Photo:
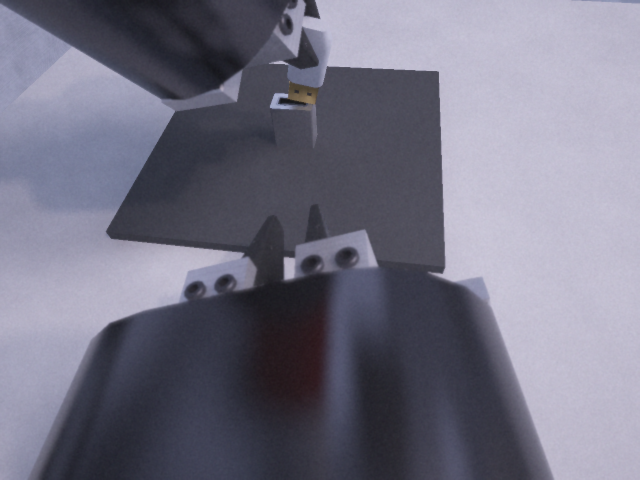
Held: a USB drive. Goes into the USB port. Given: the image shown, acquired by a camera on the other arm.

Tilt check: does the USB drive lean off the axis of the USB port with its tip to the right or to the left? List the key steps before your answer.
Tip at (302, 97)
30 mm back along its center line: (311, 41)
If it were straight, that would be at (295, 26)
The difference has a component of 14.0 px to the right
At about 2.76 px/mm, that's 14.0 / 2.76 = 5.1 mm
Its top leans asin(5.1 / 30) = 10° that way, so its tip points to the left
Answer: left

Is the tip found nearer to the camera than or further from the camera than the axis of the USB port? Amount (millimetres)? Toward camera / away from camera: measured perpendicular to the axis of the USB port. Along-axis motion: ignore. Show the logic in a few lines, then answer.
Tip at (302, 97), USB port at (292, 101)
Gap along the axis ≈ 1.9 mm
Pushed straight in, it lands at (302, 101)
Its miss has a component of 0.9 px nearer to the camera
Scale that way ≈ 1.4 px/mm
Offset = 0.9 / 1.4 = 0.6 mm
Answer: nearer, 0.6 mm

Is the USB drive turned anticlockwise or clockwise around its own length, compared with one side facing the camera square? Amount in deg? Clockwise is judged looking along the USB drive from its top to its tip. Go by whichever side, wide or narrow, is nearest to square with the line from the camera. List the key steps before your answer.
Across its tip, its midline runs from (288, 94) to (315, 100)
Square to the camera, that would run from (288, 95) to (315, 100)
So it's rolled about 1° clockwise
Answer: clockwise, 1°

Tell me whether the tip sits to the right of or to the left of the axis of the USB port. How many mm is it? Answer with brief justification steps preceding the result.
Tip at (302, 97), USB port at (292, 101)
Gap along the axis ≈ 1.9 mm
Pushed straight in, it lands at (302, 101)
Its miss has a component of 9.8 px to the right
Scale that way ≈ 2.32 px/mm
Offset = 9.8 / 2.32 = 4.2 mm
Answer: right, 4.2 mm

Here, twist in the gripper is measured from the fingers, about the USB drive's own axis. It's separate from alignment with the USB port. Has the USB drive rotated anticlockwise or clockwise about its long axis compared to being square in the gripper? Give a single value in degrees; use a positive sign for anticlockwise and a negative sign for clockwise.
-2

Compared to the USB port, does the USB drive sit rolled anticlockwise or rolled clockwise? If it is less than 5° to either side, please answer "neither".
neither

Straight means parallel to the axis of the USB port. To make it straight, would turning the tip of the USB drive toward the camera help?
Yes

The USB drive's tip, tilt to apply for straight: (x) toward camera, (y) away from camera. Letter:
x
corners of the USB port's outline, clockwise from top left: (279, 97), (307, 99), (305, 105), (277, 104)
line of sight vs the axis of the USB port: 55°
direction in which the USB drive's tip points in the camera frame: [-0.15, 0.35, 0.93]
